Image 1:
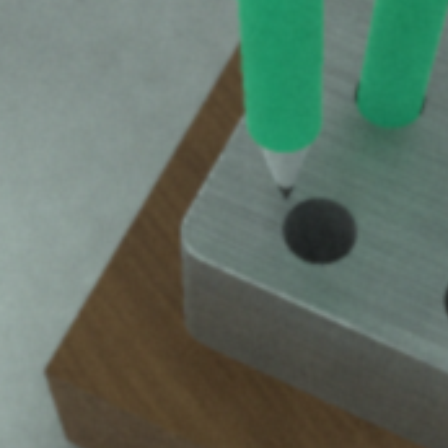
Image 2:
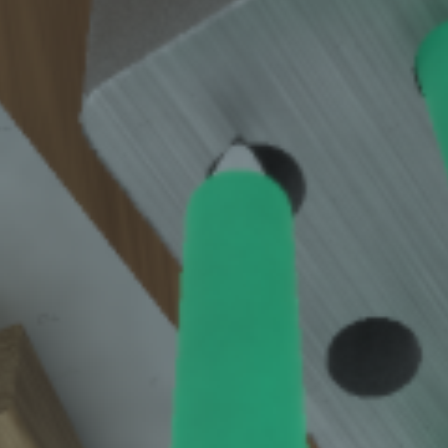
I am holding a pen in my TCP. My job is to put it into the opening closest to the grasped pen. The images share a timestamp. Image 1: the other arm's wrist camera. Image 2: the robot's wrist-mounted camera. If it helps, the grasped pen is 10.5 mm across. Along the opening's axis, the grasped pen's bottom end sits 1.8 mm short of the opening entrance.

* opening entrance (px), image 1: (319, 230)
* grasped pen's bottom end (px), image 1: (286, 196)
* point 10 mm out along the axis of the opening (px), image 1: (325, 200)
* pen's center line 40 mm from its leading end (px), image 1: (281, 34)
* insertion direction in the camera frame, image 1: [-0.04, 0.40, 0.91]
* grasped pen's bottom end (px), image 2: (238, 140)
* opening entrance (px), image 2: (254, 189)
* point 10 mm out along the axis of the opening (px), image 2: (258, 232)
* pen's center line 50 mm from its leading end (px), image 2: (238, 365)
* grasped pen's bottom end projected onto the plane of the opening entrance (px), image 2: (238, 133)
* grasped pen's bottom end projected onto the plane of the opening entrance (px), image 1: (285, 201)
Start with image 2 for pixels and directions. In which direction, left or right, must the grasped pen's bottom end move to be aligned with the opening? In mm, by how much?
right, 1 mm
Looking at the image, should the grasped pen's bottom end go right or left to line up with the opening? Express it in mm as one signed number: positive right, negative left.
1
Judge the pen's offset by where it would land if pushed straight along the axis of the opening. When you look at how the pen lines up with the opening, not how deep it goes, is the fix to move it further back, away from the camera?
Yes
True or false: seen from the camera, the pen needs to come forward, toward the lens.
False
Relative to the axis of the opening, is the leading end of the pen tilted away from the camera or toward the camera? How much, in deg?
away, 4 degrees
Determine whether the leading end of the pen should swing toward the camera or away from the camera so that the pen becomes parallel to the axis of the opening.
toward
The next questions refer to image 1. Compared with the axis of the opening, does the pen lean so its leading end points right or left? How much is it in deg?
right, 4 degrees
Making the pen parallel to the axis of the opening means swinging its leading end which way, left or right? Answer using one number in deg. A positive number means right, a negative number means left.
-4
